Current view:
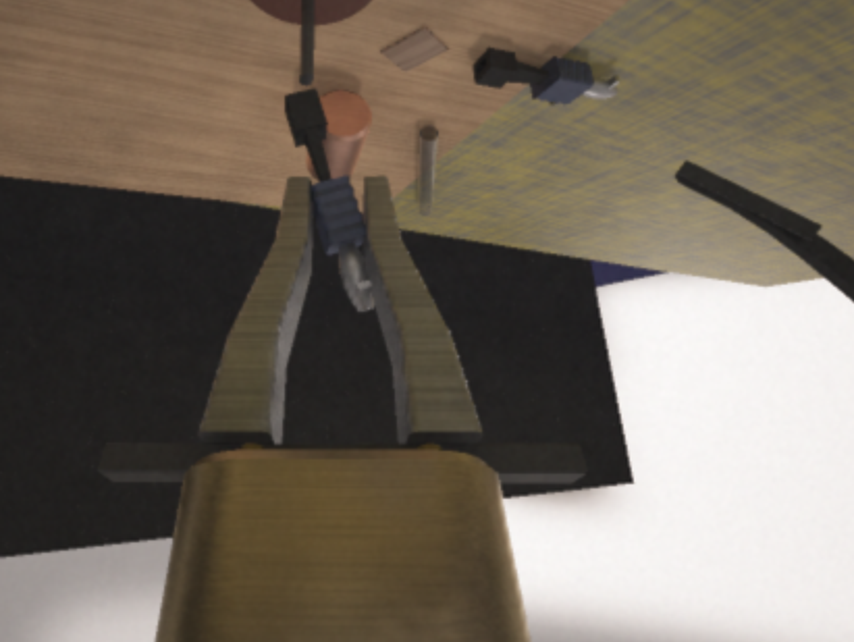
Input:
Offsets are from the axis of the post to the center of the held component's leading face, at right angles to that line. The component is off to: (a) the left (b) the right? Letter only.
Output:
a

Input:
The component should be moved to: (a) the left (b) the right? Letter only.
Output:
b

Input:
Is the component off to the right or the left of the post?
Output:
It's off to the left.

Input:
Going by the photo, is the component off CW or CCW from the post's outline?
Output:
It's off 15° CCW.

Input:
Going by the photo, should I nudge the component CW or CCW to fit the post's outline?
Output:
Nudge it 15° CW.

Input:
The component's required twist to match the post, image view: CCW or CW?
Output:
CW

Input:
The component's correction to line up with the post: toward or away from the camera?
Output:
Toward

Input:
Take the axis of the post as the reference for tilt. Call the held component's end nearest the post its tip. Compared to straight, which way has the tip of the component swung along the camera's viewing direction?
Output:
Toward the camera

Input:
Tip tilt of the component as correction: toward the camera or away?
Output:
As correction, the tip should be tilted 5° away from the camera.

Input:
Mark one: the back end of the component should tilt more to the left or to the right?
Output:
left

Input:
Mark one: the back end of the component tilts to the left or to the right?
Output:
right

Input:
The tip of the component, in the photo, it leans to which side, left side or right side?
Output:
left
